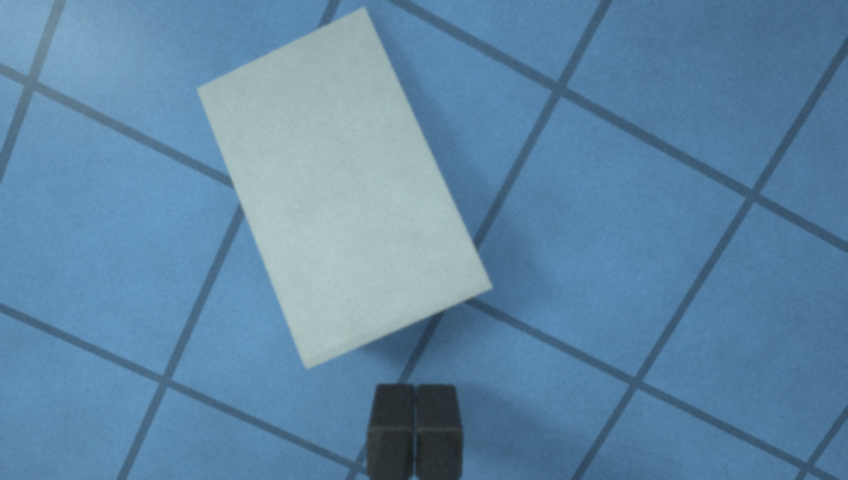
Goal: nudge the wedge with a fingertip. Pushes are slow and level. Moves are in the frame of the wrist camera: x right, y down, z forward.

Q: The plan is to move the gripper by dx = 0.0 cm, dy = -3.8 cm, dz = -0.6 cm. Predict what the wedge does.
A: It slides, and turns counterclockwise by about 10° (seen from above).
